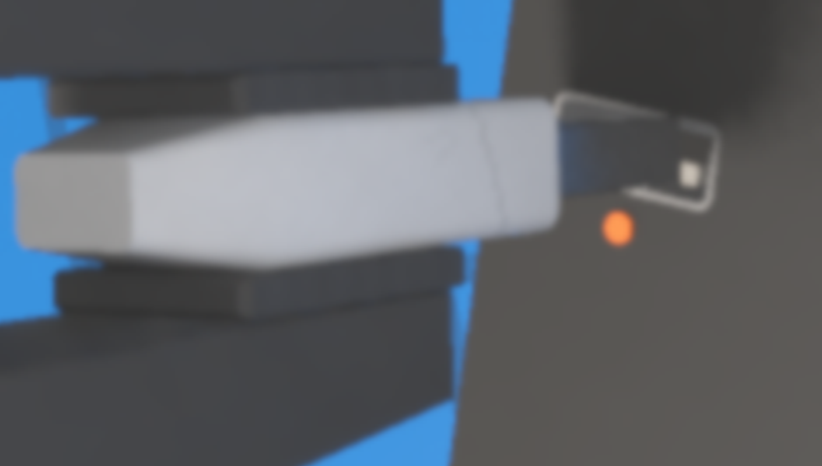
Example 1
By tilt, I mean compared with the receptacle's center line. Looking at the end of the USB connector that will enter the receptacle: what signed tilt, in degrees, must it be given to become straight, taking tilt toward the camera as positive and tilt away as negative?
-5°

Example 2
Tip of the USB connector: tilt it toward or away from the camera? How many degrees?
Away, 5°

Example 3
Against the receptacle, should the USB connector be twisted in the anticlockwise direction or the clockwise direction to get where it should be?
clockwise
